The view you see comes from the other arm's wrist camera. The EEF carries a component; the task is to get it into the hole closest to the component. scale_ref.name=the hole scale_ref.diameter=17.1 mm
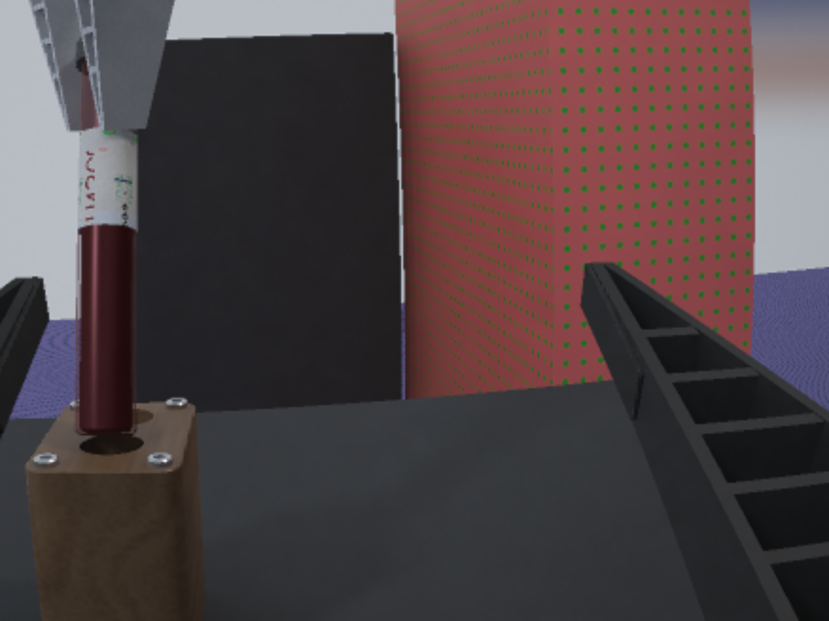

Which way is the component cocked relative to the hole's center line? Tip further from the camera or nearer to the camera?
Nearer
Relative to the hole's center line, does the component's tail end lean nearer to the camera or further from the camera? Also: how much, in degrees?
Further, 21 degrees
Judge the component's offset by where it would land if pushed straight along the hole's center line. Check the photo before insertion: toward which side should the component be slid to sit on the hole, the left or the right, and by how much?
The right, 1.3 mm
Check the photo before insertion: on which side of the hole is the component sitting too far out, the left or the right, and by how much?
The left, 1.3 mm
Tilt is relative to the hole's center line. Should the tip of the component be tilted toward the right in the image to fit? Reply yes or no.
yes
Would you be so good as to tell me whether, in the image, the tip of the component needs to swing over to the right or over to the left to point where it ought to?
It needs to swing 4° over to the right.
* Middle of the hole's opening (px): (111, 444)
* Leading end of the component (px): (105, 434)
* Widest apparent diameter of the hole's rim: 65 px
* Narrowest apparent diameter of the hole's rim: 20 px
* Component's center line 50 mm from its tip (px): (106, 250)
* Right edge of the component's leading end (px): (133, 434)
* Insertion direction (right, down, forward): [0.04, 1.00, 0.07]
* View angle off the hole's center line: 72 degrees
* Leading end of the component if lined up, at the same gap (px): (110, 434)
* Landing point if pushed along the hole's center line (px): (106, 444)
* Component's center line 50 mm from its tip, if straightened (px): (94, 246)
